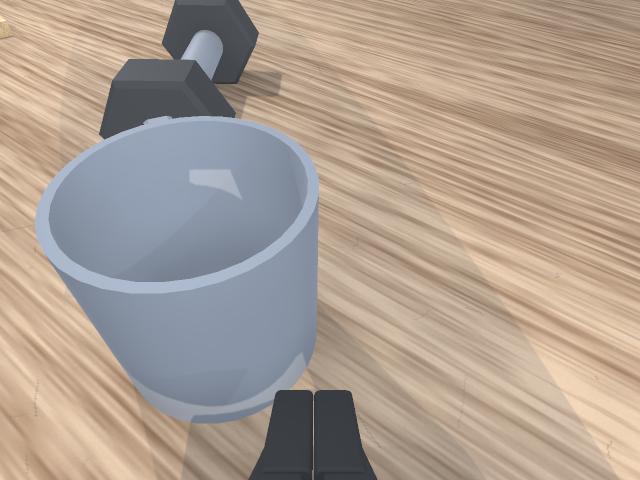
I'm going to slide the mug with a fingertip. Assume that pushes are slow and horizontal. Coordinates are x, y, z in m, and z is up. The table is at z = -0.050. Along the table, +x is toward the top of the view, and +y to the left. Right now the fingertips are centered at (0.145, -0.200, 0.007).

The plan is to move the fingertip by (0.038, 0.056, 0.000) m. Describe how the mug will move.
It slides, and turns clockwise by about 30° (seen from above).
